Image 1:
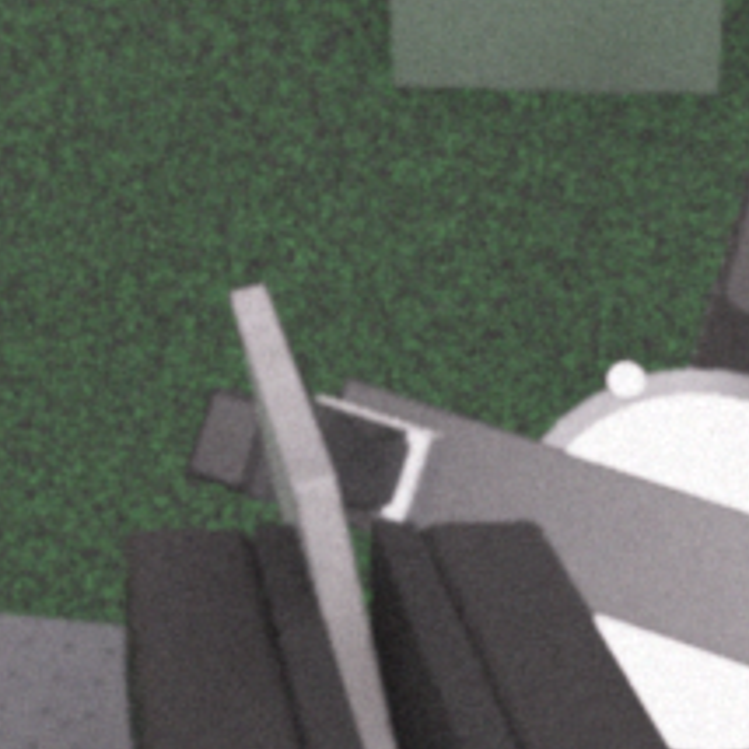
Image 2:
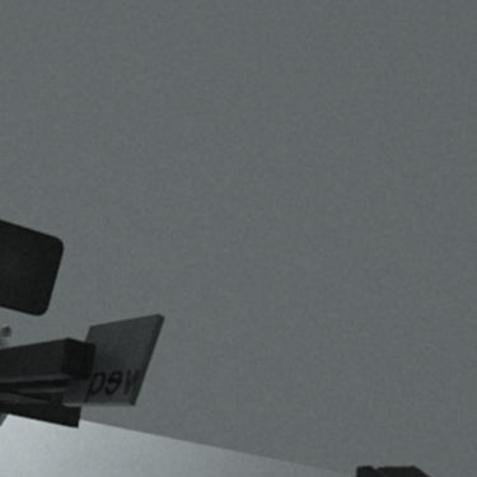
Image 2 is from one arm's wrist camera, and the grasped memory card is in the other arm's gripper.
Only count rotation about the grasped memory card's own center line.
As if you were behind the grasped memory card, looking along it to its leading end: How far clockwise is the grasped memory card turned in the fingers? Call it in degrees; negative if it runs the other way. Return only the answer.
-12.6
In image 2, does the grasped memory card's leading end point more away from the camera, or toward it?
toward
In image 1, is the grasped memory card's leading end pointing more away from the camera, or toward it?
away
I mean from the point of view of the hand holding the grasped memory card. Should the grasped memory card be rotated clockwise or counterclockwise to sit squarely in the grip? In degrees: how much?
clockwise, 12.6 degrees
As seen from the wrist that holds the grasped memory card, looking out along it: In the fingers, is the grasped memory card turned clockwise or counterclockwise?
counterclockwise
